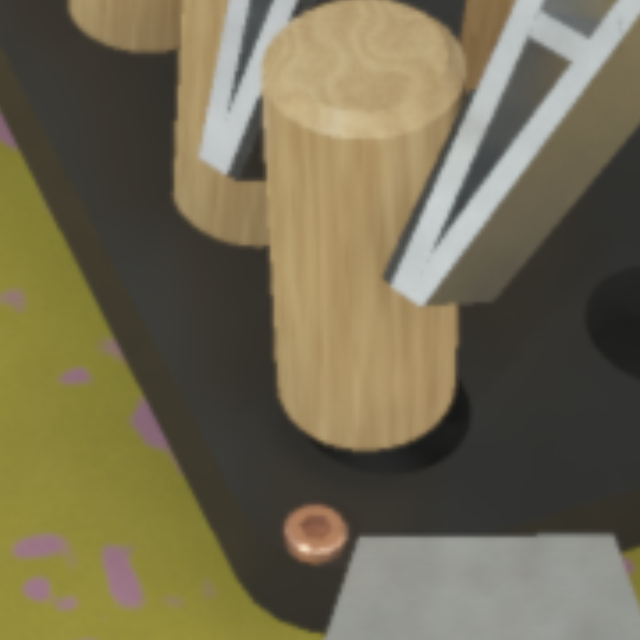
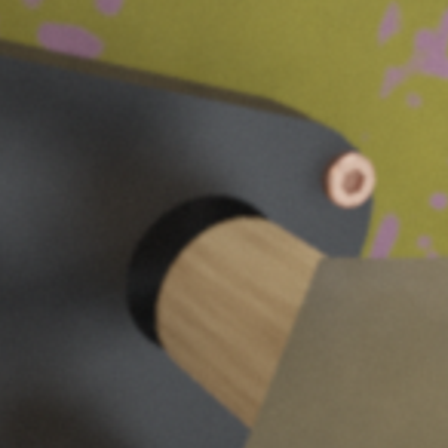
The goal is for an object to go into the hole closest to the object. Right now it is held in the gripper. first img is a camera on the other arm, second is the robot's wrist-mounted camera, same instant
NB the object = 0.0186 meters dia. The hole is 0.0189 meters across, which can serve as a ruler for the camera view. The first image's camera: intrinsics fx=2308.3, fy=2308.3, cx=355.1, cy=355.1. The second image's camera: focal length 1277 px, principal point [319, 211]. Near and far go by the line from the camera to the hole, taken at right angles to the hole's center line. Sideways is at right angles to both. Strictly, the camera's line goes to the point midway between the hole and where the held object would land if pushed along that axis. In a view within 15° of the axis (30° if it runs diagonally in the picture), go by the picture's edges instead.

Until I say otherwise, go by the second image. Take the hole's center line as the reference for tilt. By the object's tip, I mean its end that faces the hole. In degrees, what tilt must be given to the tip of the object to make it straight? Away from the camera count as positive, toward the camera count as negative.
+6°

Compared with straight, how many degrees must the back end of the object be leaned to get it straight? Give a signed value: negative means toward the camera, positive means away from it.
-6°

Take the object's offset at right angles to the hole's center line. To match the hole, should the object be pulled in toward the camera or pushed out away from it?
Pulled in

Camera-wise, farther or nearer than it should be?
Farther
